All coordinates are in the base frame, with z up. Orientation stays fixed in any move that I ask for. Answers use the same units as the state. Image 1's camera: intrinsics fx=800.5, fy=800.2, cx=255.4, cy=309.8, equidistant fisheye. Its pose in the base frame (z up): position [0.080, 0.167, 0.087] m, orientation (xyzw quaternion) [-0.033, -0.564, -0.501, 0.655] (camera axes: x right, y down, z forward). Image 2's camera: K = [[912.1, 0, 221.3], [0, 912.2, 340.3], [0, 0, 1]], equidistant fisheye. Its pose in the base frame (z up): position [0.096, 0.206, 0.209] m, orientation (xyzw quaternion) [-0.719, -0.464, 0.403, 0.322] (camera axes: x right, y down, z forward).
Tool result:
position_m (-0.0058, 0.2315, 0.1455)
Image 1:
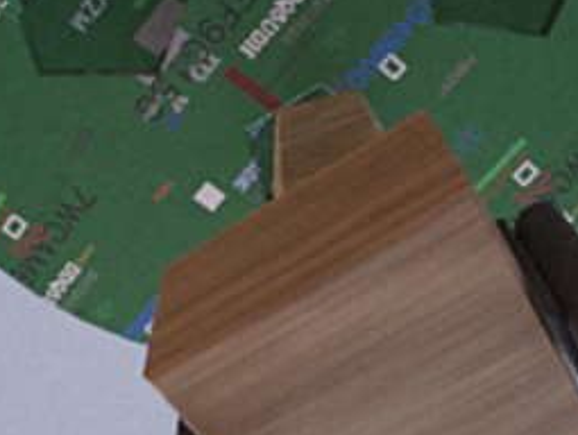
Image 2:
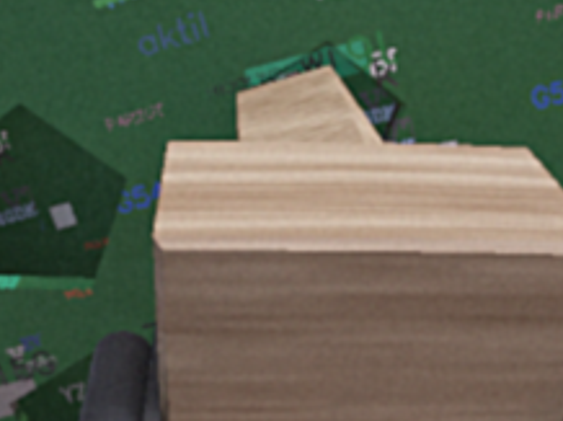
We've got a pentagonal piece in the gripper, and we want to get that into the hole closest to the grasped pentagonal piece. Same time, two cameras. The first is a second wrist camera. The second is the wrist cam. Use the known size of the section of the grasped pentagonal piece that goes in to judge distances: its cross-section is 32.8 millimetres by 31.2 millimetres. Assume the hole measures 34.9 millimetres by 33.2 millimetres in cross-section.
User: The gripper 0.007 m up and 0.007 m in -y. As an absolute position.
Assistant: (-0.0058, 0.2245, 0.1525)
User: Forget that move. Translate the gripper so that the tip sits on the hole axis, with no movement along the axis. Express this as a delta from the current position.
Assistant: (0.0014, 0.0047, -0.0003)
